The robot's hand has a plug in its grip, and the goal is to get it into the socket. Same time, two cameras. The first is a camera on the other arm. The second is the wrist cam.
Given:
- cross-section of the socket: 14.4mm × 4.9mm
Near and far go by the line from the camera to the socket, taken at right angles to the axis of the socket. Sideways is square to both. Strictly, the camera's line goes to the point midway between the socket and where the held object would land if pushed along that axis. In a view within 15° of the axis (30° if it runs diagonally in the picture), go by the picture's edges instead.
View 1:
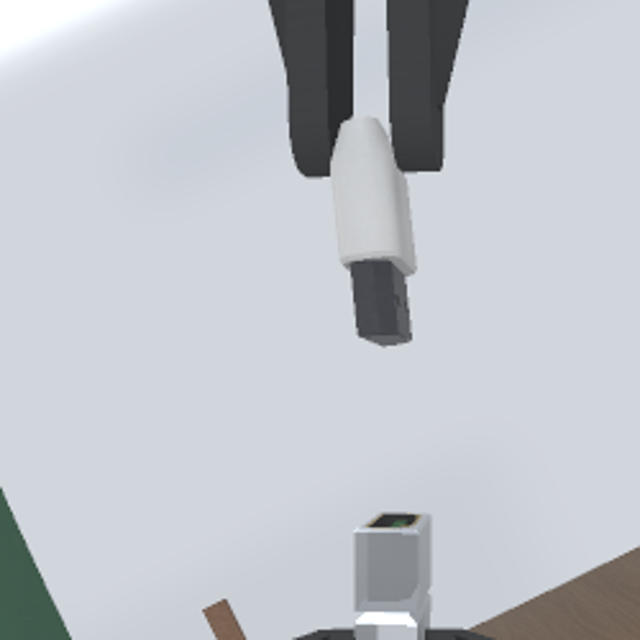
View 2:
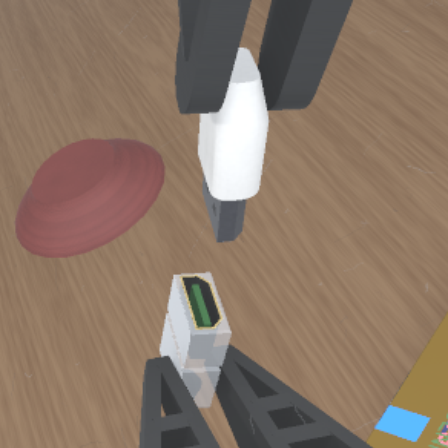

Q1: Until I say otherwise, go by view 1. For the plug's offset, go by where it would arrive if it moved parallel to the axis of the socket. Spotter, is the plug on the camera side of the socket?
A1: Yes
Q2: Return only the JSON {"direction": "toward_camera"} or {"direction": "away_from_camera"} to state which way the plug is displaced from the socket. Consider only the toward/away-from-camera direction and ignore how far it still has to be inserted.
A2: {"direction": "toward_camera"}
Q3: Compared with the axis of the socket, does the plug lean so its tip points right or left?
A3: Right
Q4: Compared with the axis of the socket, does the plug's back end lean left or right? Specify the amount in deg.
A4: 6° left
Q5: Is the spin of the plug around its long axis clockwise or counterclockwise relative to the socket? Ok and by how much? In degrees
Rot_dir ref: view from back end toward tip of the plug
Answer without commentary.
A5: 3° clockwise
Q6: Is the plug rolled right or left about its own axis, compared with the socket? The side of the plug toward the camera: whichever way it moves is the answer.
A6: Left
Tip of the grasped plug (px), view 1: (388, 340)
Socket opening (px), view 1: (396, 520)
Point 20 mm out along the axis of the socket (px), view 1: (396, 362)
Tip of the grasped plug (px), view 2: (222, 215)
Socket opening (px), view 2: (201, 301)
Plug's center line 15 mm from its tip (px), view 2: (230, 140)
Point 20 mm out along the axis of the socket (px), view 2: (221, 219)
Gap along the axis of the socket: 22.6 mm
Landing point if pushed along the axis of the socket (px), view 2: (200, 309)
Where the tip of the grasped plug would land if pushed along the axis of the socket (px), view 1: (387, 522)
